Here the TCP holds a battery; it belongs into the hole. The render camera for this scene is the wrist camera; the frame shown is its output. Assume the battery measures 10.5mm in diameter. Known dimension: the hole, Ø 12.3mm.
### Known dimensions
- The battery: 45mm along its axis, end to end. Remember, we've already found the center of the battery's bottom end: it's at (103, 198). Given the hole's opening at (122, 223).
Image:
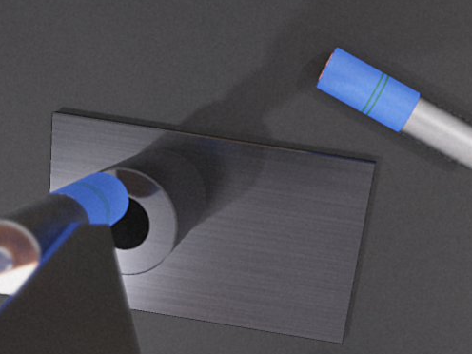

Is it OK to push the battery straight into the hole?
Not yet. Tilt the battery's rear end 3 deg left, pivoting on its tip. Shift the battery 7.5 mm down in the image. Then push it straight in.
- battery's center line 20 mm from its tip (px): (66, 219)
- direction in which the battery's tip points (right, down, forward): [0.03, -0.28, 0.96]
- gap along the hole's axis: 9.4 mm
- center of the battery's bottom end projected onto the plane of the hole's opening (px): (118, 189)
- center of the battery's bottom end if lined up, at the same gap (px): (107, 234)
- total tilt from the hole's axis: 3 deg
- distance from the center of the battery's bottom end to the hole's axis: 7.5 mm
